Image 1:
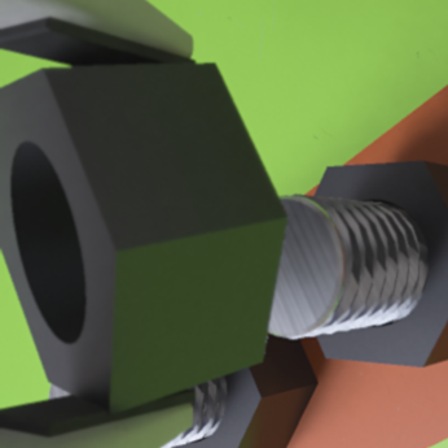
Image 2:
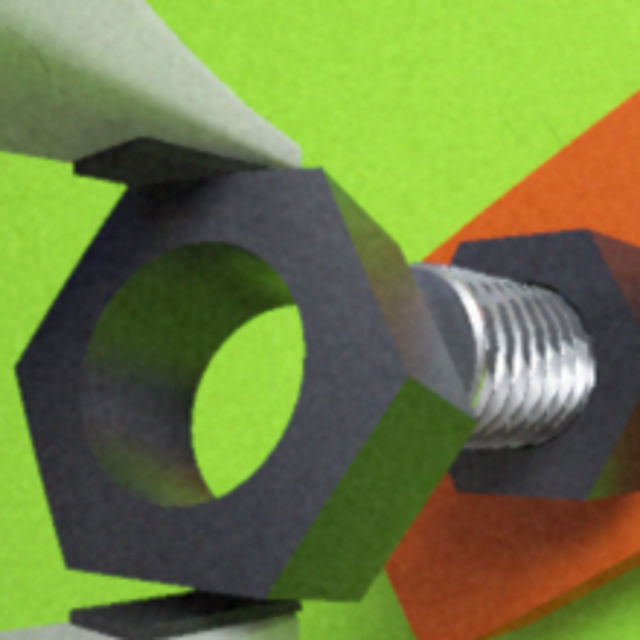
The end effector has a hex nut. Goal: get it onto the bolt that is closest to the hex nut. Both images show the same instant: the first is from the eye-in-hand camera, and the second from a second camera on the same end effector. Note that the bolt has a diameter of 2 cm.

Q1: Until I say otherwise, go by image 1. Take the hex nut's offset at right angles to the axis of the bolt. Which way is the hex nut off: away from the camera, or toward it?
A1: toward
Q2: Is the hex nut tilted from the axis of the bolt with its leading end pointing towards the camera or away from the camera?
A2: Towards
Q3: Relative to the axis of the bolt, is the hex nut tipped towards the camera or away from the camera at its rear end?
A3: Away
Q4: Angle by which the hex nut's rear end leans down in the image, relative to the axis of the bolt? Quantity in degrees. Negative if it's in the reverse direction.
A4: 11
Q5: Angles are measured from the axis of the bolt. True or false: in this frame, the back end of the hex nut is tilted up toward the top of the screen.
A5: False
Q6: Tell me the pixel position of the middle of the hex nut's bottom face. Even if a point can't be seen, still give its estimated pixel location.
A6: [201, 216]
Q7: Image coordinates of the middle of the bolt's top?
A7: [282, 266]
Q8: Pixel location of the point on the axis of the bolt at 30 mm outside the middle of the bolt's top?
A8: [84, 272]
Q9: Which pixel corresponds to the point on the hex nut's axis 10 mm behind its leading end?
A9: [115, 231]
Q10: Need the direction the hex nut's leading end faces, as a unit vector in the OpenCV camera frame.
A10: [0.72, -0.19, 0.67]
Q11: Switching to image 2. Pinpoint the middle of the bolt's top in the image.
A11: [404, 355]
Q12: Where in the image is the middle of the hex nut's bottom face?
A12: [286, 414]
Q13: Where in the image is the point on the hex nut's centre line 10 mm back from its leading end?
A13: [230, 390]
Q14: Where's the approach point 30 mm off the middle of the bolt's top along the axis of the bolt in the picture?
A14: [171, 337]
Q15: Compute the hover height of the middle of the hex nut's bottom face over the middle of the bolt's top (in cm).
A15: 1.57
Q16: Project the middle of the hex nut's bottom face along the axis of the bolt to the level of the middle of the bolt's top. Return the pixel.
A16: [395, 414]
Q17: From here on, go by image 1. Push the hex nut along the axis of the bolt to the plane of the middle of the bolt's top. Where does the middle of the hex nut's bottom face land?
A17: [289, 220]
